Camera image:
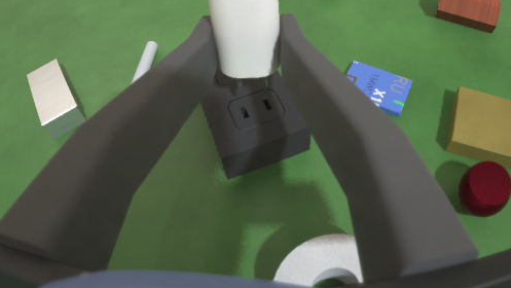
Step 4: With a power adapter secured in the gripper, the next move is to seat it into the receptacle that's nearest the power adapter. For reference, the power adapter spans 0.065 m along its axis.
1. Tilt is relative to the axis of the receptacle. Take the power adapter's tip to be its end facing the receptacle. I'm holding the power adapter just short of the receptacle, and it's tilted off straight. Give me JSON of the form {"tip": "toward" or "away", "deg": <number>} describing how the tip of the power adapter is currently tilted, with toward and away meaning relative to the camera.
{"tip": "toward", "deg": 2}

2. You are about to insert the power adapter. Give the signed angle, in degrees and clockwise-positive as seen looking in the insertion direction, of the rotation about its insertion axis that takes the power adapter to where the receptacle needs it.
-21°

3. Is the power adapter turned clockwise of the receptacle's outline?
Yes.

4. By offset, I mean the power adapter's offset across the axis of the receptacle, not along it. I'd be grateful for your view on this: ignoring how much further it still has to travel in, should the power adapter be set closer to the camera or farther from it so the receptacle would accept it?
closer

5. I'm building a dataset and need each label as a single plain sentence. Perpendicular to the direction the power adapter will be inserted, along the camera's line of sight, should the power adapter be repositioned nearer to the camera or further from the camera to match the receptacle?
It should be repositioned nearer to the camera.

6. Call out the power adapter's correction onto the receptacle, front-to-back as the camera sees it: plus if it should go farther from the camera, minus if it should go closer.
-3.4 mm
